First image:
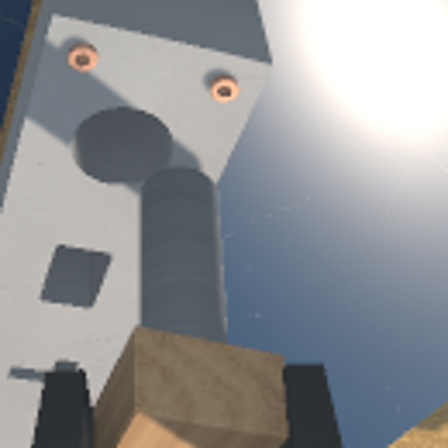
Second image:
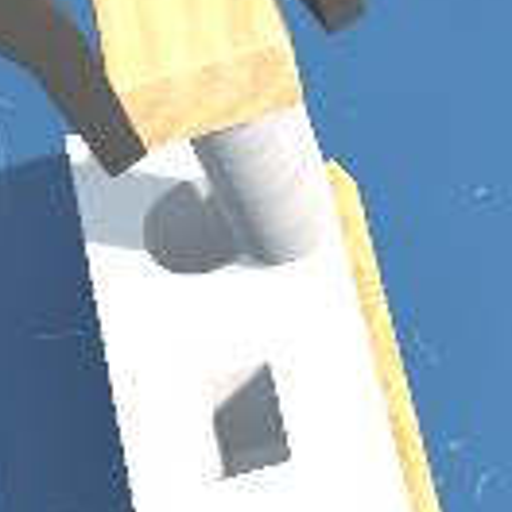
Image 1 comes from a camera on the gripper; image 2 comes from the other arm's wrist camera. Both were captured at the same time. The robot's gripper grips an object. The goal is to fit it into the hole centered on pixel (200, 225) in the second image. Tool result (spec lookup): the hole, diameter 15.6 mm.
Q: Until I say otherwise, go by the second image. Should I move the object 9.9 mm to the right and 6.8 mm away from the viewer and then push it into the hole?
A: No. That move goes the wrong way. Tilt the object's back end 2.1° to the right, pivoting on its tip. Move the object 9.9 mm to the left and 6.8 mm away from the viewer. Then push it straight in.
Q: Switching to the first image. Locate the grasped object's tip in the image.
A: (179, 195)
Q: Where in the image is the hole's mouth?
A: (122, 147)
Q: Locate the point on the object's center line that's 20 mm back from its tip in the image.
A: (182, 294)
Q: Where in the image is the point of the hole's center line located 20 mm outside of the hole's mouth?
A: (124, 243)
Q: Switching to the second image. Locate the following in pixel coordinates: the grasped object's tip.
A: (282, 224)
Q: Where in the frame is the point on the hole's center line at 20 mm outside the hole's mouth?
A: (160, 134)
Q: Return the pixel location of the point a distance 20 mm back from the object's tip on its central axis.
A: (241, 136)
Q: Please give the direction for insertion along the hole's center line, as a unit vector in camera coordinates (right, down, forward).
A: [0.21, 0.43, 0.88]
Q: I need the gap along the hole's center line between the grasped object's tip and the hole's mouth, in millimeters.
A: 2.3
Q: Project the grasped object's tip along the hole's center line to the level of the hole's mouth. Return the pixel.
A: (286, 234)
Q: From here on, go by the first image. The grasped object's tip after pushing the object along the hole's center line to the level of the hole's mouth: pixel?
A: (178, 185)
